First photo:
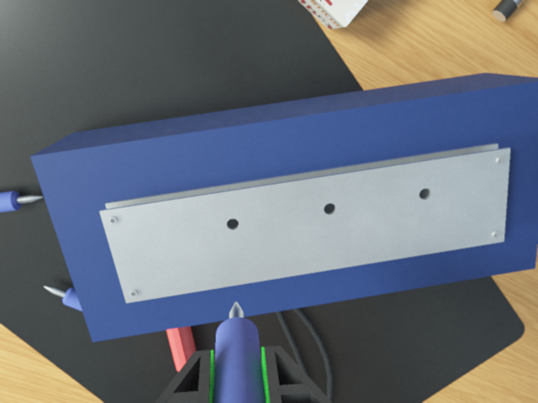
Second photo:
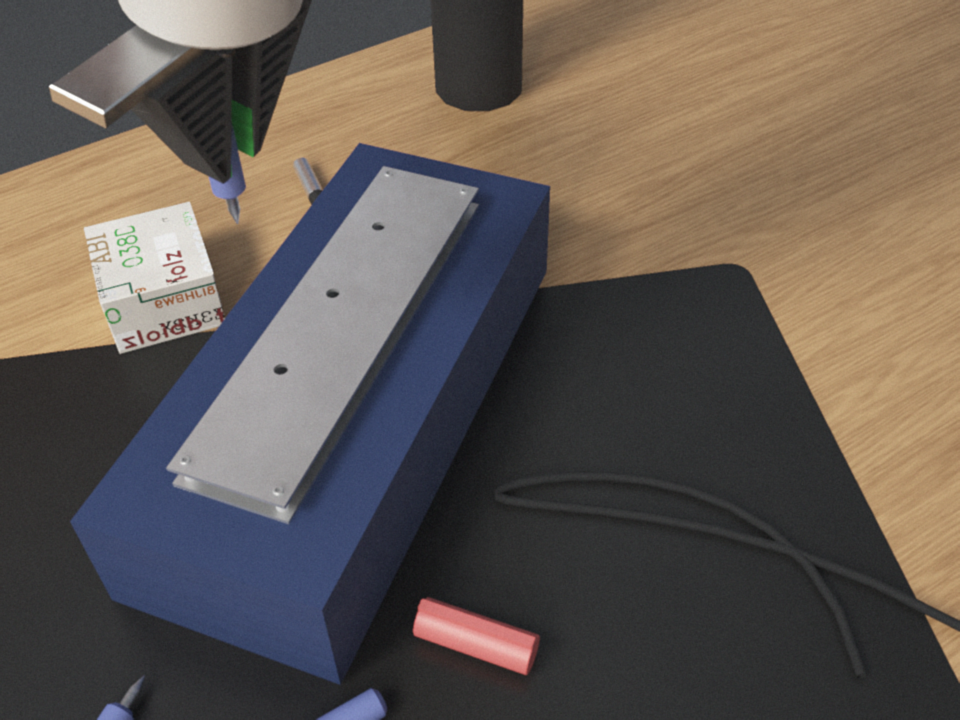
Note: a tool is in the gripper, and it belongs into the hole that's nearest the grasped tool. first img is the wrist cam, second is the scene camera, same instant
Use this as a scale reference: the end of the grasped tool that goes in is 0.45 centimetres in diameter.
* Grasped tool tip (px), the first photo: (236, 302)
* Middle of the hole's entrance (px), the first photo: (232, 224)
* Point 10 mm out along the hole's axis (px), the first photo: (233, 232)
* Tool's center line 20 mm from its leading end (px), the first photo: (237, 341)
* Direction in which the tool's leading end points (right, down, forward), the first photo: [-0.09, -0.34, 0.94]
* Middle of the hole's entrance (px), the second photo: (280, 369)
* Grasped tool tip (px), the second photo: (237, 223)
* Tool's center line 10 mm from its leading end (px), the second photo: (232, 202)
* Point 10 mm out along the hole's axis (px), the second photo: (277, 353)
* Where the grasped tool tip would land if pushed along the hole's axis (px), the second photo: (271, 364)
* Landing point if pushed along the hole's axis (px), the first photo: (233, 214)
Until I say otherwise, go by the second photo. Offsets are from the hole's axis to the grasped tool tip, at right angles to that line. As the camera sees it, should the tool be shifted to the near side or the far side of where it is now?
the near side
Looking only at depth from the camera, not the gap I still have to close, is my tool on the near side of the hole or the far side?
It's on the far side.
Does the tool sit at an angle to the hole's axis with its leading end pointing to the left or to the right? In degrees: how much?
0.0 degrees
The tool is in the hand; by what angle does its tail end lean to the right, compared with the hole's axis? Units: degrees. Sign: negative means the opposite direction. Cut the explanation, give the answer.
0.0
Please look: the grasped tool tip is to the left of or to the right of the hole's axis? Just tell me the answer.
Left
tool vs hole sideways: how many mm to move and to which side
3.5 mm, right
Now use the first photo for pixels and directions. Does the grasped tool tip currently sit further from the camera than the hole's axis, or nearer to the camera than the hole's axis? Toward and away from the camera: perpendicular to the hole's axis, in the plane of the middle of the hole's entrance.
Nearer
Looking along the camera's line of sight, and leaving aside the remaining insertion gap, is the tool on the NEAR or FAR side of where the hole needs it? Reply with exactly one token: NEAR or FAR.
NEAR
